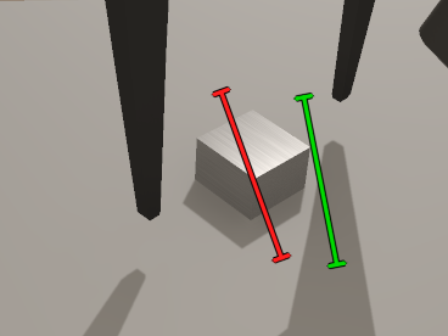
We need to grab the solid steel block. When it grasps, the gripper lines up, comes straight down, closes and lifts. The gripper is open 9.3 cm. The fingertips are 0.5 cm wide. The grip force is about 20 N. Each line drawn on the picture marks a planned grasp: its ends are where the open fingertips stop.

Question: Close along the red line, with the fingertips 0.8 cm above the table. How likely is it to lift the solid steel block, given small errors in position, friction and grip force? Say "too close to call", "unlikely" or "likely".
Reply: likely
